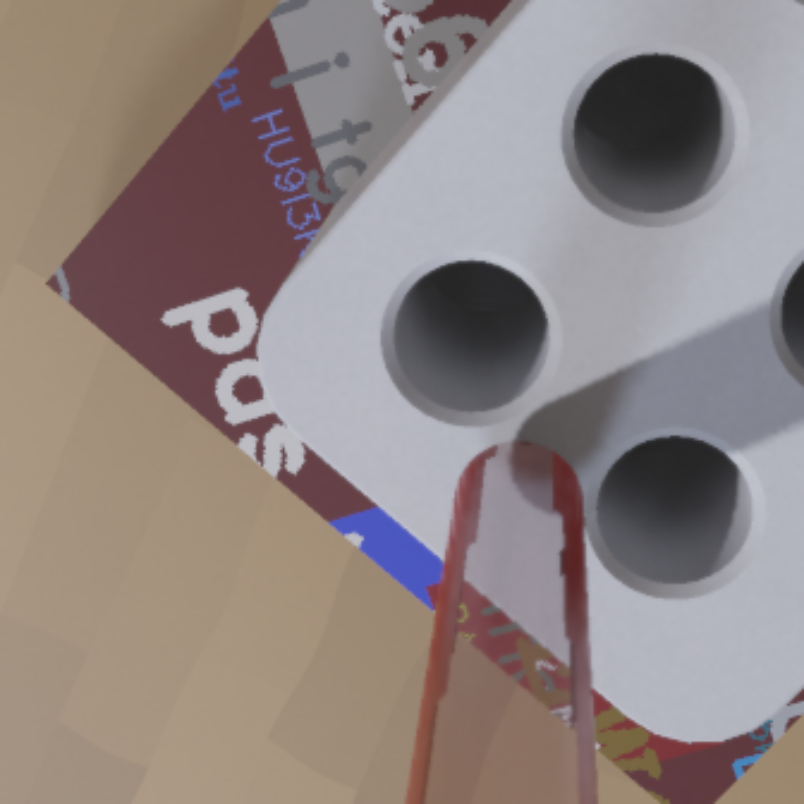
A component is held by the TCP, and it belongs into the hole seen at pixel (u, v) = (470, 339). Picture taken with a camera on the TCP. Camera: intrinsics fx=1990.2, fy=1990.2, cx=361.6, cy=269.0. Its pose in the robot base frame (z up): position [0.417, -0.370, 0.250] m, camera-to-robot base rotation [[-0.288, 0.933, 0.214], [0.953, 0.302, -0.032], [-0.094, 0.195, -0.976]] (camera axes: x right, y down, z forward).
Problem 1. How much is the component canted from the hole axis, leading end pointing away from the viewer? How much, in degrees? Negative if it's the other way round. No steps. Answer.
0
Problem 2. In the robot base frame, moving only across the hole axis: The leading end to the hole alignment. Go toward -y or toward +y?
-y
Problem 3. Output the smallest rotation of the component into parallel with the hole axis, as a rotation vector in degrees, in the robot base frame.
[0, 0, 0]
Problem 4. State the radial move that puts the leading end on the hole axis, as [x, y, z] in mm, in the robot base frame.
[-11.9, -8.6, 0.0]
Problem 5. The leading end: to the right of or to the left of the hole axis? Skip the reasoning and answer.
Right
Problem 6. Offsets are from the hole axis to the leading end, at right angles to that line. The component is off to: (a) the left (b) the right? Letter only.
b
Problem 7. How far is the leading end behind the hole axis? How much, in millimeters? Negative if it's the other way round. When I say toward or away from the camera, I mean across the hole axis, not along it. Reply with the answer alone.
13.4
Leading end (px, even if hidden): [518, 499]
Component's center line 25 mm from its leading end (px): [513, 596]
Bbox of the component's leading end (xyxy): [461, 444, 576, 554]
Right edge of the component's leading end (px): [576, 506]
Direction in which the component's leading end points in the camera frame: [0.09, -0.19, 0.98]
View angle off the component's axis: 18 degrees
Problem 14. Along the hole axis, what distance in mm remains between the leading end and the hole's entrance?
Can't tell exactly when looking along the axis: about 0 to 10 mm. A look from the side would help.
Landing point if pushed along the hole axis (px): [519, 482]
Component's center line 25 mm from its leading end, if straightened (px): [513, 596]
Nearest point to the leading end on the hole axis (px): [468, 352]
